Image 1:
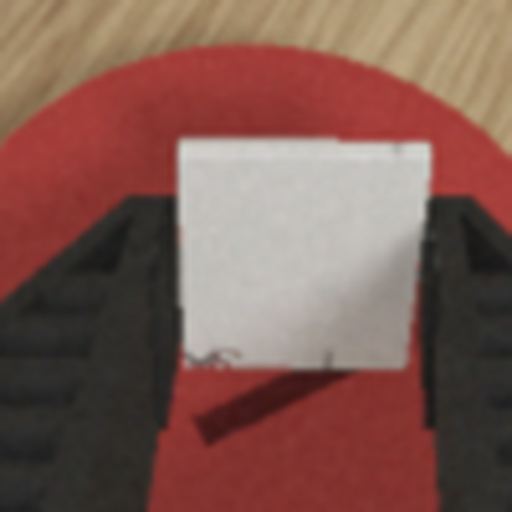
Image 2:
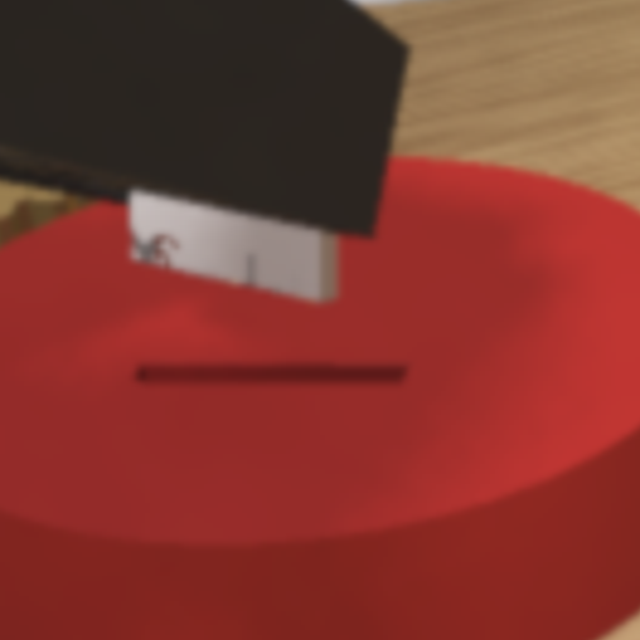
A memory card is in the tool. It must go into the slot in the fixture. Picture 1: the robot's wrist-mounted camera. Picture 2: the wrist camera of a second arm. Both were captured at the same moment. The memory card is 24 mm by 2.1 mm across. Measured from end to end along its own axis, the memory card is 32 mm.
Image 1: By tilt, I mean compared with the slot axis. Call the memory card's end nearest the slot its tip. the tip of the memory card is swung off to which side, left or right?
right
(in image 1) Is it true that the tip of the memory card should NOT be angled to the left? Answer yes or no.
no
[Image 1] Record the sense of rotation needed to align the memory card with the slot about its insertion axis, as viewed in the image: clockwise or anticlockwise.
anticlockwise
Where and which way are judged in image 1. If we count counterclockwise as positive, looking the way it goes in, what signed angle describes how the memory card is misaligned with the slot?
-31°
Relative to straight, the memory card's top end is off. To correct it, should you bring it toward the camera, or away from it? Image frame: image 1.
toward
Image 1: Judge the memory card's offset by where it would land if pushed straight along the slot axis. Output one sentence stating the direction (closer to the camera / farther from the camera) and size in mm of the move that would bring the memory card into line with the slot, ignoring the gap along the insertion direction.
Move it 2.0 mm farther from the camera.
